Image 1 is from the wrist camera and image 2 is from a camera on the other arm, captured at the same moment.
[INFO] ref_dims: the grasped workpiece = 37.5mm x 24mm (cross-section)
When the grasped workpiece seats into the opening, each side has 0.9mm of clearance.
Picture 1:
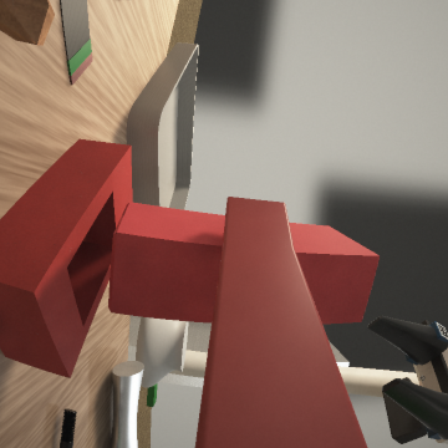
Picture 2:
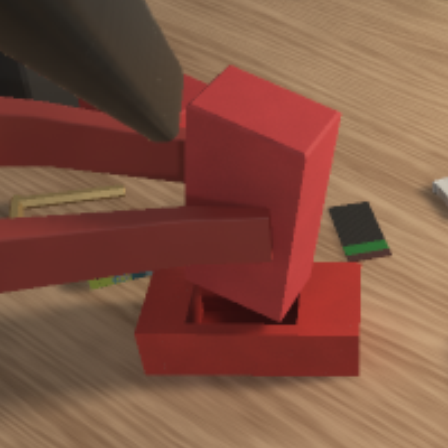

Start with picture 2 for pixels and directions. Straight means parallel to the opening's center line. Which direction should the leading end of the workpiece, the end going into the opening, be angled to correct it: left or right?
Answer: right

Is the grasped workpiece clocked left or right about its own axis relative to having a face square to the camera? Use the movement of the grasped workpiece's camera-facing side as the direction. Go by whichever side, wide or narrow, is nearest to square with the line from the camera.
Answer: Left

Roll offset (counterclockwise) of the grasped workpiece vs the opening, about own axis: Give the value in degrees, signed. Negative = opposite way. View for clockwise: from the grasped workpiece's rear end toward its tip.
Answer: -22.2

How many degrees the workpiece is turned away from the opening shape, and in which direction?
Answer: 22.2° clockwise

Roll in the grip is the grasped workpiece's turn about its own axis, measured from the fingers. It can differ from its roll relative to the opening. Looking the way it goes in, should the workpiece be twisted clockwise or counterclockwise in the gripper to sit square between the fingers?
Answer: It should be twisted counterclockwise in the gripper.

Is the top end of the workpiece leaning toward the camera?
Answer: Yes

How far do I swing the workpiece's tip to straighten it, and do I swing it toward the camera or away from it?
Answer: 8.5°, toward the camera

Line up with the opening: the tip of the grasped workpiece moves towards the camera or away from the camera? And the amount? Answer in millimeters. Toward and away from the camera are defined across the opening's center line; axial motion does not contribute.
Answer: Towards, 2.4 mm
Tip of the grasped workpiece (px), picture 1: (117,250)
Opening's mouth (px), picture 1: (97,256)
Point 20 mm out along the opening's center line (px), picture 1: (157,266)
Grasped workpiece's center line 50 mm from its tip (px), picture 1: (268,266)
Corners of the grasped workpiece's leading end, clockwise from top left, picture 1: (126,204), (120,261), (108,307), (113,234)
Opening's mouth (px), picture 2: (245,297)
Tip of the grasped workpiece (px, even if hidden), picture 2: (248,279)
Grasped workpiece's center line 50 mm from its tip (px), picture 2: (258,182)
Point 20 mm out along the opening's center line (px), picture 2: (240,257)
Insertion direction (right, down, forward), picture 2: [-0.07, 0.74, 0.67]
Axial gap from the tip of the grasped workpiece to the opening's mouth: 6.8 mm
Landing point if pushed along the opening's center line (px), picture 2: (250,292)
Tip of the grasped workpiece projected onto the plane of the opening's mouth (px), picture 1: (97,246)

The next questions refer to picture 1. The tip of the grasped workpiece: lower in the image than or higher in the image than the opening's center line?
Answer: Higher

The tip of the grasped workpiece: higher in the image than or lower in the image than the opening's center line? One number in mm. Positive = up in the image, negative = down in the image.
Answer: 3.0

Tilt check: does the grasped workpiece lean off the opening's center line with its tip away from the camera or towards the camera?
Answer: Towards
